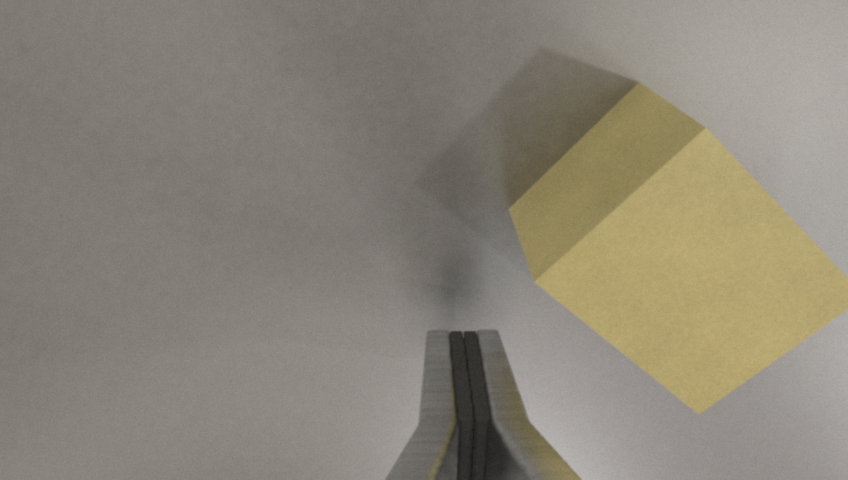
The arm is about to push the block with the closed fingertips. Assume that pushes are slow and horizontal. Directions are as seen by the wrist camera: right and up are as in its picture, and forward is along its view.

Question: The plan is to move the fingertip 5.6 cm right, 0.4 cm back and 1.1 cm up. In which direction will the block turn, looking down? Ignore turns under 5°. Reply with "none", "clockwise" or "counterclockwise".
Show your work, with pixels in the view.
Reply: The push goes from (461, 366) to (743, 315).
In the view, it goes mostly right.
The center of mass is at (669, 248). Projected to the push's height, it's at (664, 243).
The push's line passes below the center of mass.
Pushing right, below the center of mass, turns it counterclockwise.
Answer: counterclockwise
